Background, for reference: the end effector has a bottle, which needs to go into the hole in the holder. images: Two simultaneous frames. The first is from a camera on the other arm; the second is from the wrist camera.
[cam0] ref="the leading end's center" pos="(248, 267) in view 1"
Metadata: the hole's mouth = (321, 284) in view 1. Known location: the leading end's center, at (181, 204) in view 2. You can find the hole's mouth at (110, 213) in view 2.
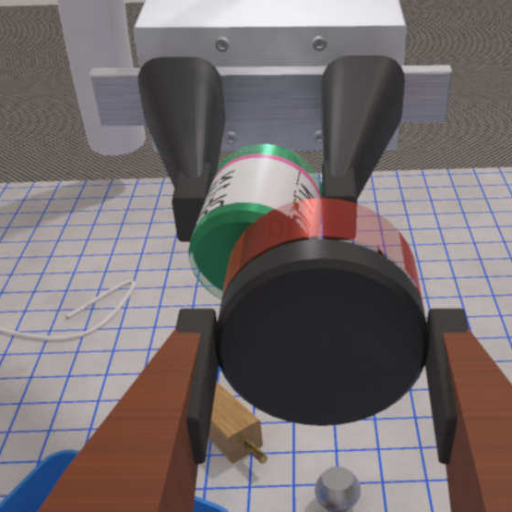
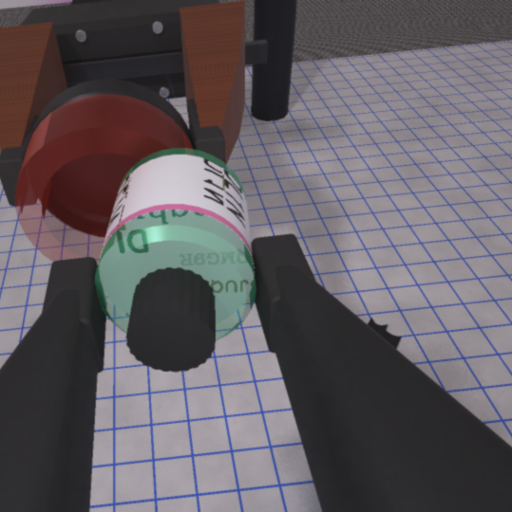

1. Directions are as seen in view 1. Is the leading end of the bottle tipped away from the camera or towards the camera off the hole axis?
Away
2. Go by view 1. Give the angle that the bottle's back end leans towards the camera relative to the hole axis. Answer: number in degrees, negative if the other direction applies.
+6
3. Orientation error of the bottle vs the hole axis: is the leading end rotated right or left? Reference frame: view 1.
Left
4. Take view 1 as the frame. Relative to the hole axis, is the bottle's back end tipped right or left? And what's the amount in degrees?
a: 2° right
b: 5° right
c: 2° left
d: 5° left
b
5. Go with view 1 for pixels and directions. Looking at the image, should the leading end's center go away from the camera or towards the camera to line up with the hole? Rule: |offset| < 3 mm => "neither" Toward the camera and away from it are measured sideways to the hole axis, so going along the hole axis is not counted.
neither
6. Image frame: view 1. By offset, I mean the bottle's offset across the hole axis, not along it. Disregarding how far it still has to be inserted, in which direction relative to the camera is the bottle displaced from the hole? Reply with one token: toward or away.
toward
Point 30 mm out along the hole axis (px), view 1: (321, 226)
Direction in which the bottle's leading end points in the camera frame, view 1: [-0.10, 0.68, -0.72]
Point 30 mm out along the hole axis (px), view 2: (105, 294)
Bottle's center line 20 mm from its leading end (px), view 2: (178, 250)
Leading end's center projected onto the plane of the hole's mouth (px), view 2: (180, 197)
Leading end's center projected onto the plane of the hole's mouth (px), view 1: (247, 274)
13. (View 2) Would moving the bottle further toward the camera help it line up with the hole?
No
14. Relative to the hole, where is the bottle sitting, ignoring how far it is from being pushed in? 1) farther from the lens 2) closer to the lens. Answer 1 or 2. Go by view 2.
2
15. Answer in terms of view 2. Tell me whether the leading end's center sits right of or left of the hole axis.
Right
